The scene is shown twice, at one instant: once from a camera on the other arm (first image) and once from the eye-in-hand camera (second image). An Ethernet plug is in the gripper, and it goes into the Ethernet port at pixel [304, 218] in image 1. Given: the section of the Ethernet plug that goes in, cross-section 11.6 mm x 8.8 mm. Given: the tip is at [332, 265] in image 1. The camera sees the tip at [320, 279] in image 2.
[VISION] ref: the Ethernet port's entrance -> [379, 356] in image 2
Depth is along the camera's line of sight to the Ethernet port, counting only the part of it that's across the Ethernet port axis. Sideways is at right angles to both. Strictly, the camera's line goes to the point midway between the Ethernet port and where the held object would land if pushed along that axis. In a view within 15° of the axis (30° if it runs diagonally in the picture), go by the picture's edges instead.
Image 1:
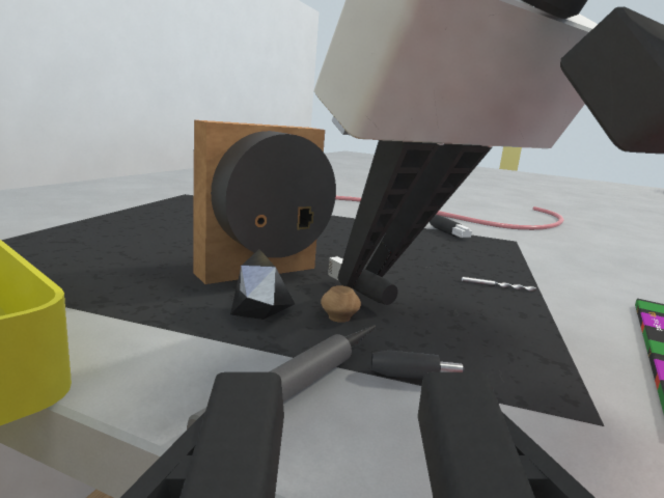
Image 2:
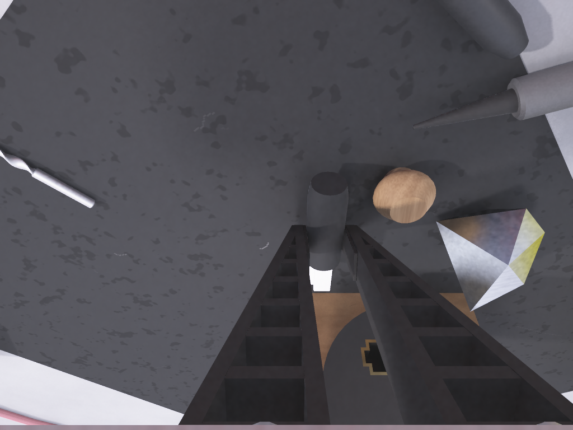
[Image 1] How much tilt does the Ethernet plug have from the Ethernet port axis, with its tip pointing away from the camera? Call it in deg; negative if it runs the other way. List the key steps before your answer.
Tip at [332, 265]
50 mm back along its center line: [384, 291]
If it were straight, that would be at [383, 292]
The difference has a component of 0.3 px away from the camera
At about 1.2 px/mm, that's 0.3 / 1.2 = 0.2 mm
Its back end leans asin(0.2 / 50) = 0° that way
Answer: 0

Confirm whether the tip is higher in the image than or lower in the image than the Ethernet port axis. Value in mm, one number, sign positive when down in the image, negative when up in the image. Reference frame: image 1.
19.1

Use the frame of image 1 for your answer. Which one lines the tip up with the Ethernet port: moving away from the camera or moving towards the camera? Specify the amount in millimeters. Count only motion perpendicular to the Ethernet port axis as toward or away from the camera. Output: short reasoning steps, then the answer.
Image 1: tip at [332, 265], Ethernet port at [304, 218]
Image 2: tip at [320, 279], Ethernet port at [379, 356]
Let g be the gap along the axis, d the offset away from image 1's camera, and s the offset downward in image 1
s ≈ 19.1 mm
In image 1 it looks 29.3 mm out along the axis: 0.57 g + 0.82 d - 0.05 s = 29.3
In image 2 it looks -33.0 mm across the axis (right is positive): -1.0 d = -33.0
Solving: g = 5.6 mm, d = 33.0 mm
Answer: towards, 33.0 mm
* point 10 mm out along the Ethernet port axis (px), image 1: [312, 221]
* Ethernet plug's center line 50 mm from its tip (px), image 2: [328, 194]
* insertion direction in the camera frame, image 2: [0.00, 0.70, 0.71]
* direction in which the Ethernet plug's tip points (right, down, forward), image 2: [0.01, 0.69, 0.72]
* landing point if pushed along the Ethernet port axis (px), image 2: [320, 287]
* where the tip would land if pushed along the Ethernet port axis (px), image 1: [327, 263]

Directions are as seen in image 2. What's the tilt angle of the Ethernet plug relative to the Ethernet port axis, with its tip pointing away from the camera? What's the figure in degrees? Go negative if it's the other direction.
1

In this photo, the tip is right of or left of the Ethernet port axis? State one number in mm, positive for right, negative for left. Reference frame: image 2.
-29.0

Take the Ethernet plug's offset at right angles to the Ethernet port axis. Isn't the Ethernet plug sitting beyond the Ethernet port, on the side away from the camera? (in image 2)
Yes

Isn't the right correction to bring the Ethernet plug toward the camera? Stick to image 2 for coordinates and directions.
Yes
